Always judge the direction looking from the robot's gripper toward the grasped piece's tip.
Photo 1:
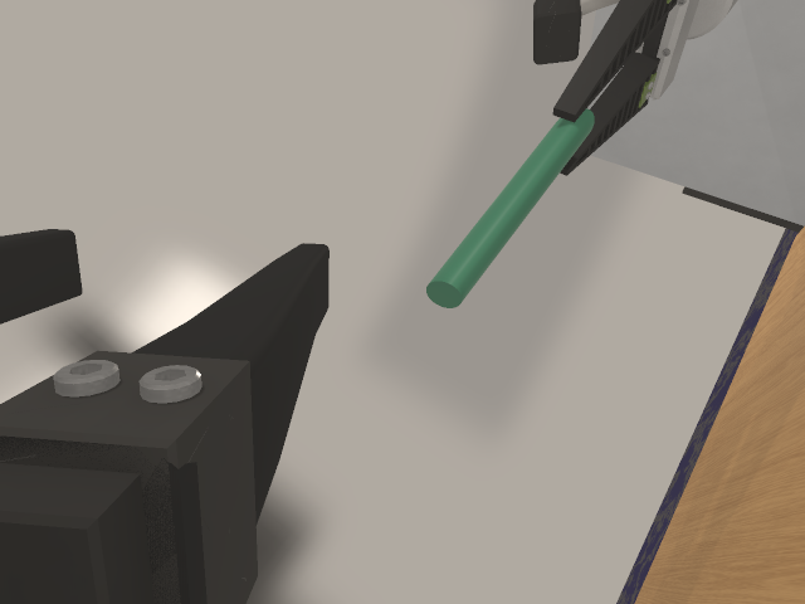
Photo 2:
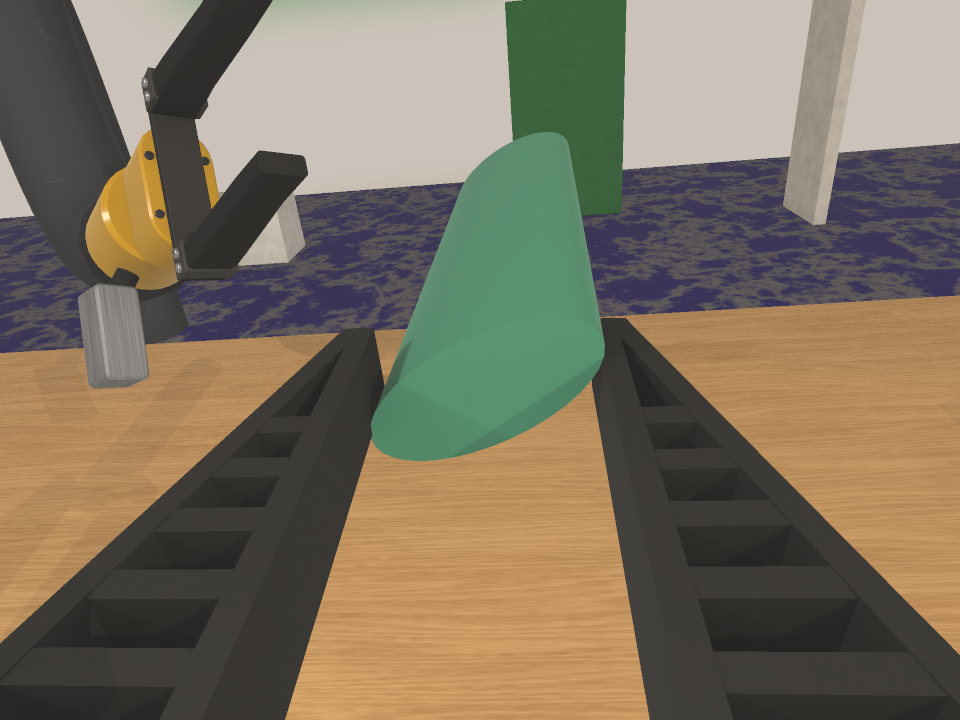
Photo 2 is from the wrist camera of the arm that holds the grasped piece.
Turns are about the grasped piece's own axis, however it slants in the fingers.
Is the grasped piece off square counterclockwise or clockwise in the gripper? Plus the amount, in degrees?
29° counterclockwise
